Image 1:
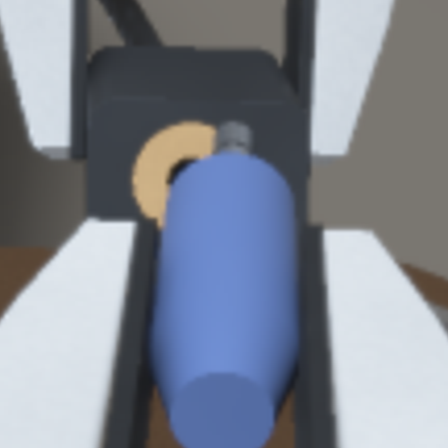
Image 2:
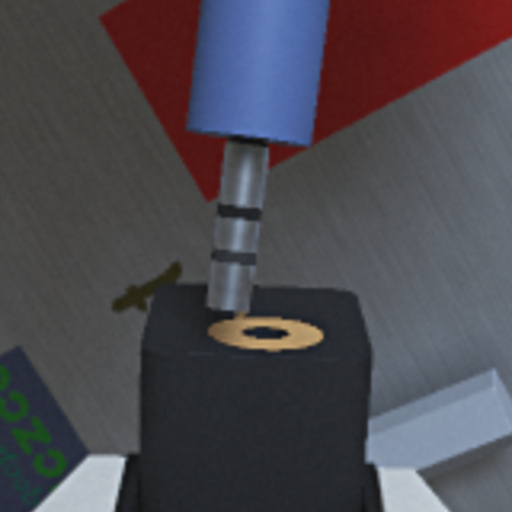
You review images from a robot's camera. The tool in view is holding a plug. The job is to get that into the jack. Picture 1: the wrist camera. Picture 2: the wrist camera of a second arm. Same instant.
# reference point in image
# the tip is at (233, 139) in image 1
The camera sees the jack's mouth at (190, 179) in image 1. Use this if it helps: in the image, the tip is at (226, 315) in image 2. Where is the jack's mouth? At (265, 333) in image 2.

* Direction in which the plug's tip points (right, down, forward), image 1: [-0.02, -0.43, 0.90]
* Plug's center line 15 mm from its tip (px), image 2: (250, 125)
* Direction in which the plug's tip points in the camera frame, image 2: [-0.13, 0.98, 0.15]
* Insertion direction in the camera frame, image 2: [-0.05, 0.94, 0.34]
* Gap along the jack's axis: 2.5 mm
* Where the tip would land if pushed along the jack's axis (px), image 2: (225, 345)
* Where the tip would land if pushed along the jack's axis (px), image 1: (230, 132)

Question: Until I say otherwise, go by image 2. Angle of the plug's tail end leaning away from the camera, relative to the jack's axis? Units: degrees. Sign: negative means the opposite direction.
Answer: 11

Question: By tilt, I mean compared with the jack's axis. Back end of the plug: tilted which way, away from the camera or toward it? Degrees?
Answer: Away from the camera, 11°

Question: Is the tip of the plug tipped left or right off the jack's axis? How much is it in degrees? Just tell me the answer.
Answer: 5° left

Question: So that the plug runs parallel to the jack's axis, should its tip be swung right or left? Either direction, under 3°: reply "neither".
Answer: Right

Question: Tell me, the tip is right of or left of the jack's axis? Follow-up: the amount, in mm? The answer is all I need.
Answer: 3.2 mm left

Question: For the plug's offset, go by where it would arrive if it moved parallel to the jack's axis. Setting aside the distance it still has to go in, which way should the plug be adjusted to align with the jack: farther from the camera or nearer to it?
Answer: Farther

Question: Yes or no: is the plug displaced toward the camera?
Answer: Yes

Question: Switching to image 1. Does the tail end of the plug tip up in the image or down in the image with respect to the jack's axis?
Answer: Down

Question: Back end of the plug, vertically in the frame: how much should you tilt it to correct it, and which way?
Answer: 10°, up

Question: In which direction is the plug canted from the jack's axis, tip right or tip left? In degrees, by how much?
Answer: 5° right

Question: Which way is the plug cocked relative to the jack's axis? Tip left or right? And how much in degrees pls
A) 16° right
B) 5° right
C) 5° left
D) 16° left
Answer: B
